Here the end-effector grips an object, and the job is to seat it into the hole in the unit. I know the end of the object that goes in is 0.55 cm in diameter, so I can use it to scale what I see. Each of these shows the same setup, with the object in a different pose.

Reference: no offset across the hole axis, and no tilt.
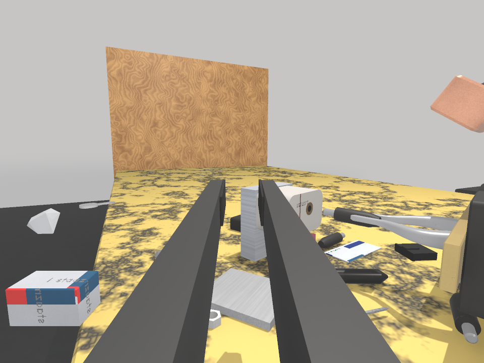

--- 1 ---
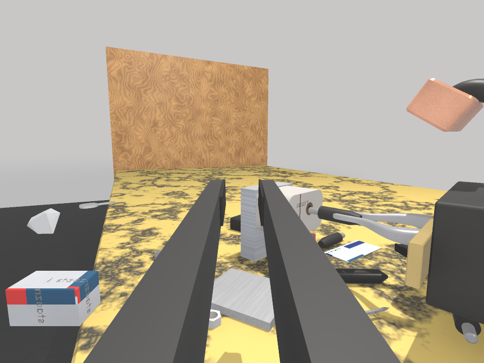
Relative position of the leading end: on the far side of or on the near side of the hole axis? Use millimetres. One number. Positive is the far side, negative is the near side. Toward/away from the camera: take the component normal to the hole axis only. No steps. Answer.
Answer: -1.7
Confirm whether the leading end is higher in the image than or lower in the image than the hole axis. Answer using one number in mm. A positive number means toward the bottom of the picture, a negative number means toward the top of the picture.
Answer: 1.2
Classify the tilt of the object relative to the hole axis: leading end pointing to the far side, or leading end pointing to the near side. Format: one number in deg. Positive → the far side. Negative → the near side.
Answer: 0
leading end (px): [309, 210]
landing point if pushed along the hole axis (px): [308, 209]

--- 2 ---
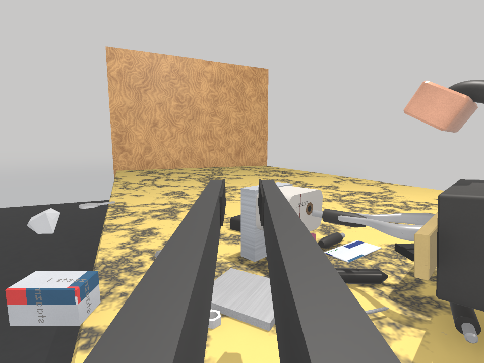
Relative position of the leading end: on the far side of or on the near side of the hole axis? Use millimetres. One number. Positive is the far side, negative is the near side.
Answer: 1.0
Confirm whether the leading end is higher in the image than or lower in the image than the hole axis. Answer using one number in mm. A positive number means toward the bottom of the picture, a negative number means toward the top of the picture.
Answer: 3.2
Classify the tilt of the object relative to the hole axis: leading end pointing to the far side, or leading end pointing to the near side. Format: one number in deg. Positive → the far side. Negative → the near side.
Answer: -4
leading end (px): [312, 213]
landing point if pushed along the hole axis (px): [309, 212]

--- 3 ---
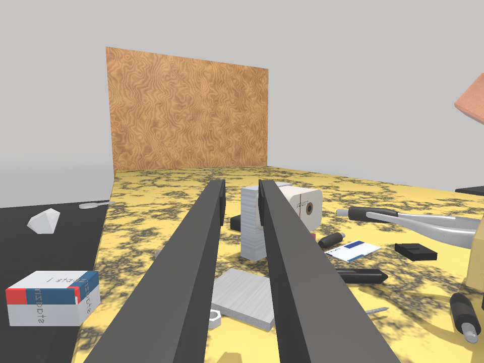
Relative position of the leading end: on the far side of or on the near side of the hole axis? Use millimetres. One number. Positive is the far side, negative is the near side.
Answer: 3.3
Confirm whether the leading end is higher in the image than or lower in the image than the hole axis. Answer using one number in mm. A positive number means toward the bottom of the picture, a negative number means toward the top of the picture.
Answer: -1.2
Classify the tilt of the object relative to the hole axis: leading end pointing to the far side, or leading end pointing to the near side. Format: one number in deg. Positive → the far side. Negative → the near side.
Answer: 0
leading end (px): [337, 212]
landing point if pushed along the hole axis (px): [311, 207]

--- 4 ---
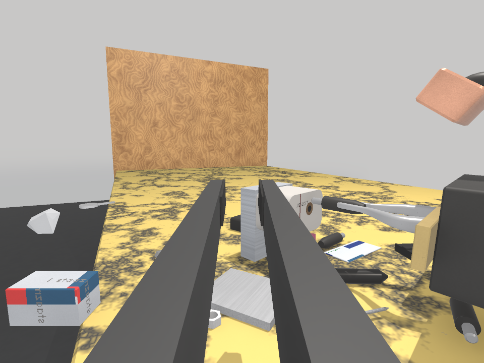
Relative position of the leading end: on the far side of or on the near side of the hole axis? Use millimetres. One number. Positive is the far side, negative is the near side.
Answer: -1.4
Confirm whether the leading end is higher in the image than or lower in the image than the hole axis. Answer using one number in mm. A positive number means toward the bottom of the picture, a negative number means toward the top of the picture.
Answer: -7.5
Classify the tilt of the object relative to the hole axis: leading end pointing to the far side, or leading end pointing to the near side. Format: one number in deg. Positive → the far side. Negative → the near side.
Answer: 0
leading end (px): [312, 200]
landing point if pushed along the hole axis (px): [310, 199]

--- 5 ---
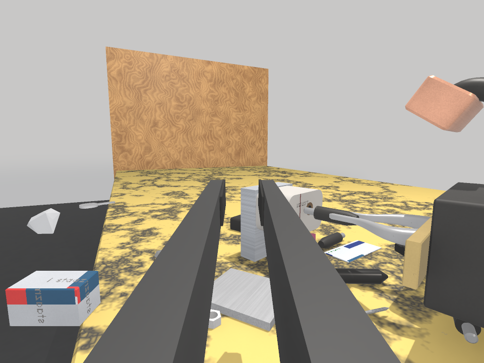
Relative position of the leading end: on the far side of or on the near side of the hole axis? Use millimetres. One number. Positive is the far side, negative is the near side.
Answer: -9.2
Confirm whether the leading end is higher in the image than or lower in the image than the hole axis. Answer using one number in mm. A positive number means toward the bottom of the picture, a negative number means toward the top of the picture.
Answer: 2.0
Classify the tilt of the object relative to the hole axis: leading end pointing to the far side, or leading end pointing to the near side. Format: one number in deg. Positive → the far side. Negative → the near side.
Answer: -1
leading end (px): [304, 210]
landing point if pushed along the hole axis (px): [303, 209]
